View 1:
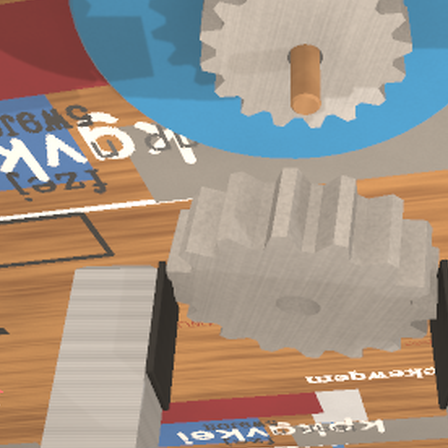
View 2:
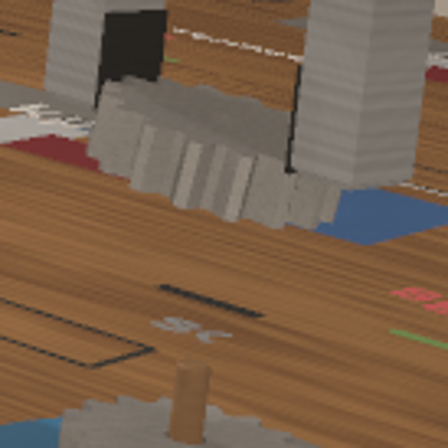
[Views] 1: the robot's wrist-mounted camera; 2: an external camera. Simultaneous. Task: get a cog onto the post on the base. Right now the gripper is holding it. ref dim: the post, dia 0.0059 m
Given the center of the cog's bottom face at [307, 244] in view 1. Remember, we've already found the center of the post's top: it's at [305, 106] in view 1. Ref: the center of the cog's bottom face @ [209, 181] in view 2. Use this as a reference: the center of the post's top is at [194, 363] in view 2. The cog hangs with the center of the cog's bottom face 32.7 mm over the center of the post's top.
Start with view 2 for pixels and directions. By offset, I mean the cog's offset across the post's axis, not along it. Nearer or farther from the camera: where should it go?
farther
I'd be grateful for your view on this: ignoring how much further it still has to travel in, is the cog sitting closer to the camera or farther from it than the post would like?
closer
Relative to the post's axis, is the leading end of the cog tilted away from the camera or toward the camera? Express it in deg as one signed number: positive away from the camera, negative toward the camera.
3
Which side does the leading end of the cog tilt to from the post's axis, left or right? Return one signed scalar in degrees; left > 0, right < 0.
8
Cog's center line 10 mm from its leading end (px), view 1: [299, 298]
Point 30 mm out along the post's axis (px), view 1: [307, 236]
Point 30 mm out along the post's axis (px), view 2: [214, 195]
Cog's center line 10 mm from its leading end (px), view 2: [223, 126]
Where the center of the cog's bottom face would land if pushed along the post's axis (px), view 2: [187, 364]
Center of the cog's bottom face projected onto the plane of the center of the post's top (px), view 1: [305, 100]
